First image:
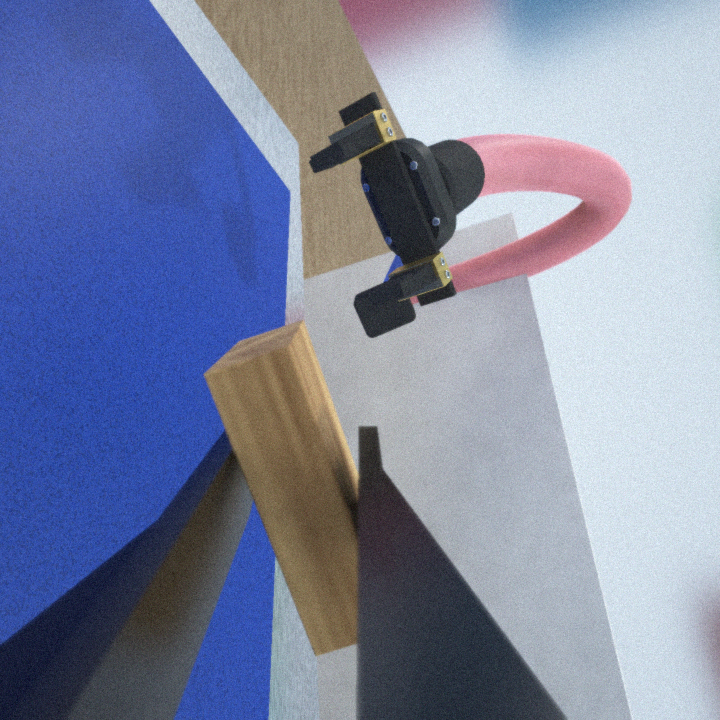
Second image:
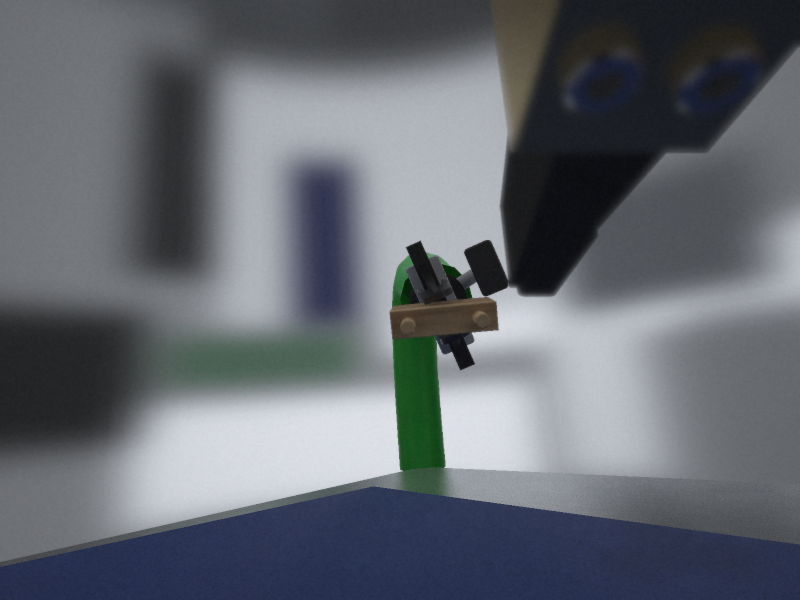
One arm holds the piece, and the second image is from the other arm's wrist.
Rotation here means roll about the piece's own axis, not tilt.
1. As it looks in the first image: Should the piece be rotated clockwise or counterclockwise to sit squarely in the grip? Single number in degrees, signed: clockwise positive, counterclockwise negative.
18.4
